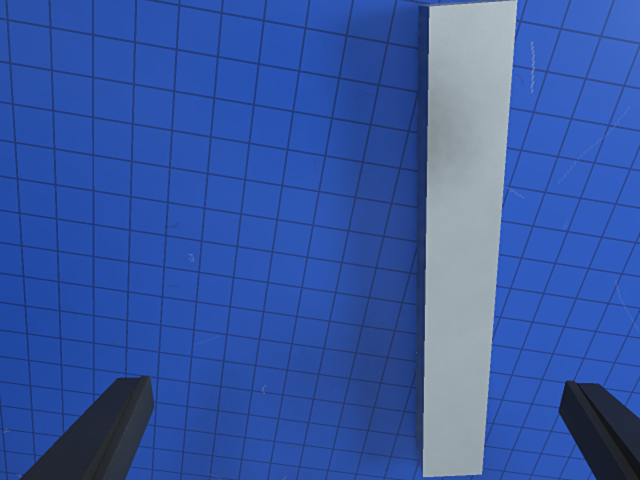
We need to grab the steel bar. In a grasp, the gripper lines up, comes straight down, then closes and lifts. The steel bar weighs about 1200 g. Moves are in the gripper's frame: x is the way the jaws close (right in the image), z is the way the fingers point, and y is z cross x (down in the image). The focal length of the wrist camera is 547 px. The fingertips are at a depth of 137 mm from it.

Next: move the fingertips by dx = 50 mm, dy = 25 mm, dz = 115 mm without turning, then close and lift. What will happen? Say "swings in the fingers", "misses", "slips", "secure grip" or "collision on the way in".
secure grip

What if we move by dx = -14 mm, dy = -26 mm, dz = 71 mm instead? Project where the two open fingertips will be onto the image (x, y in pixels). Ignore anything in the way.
(163, 196) and (455, 199)

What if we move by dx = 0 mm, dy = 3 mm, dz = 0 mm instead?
(153, 399) and (558, 403)
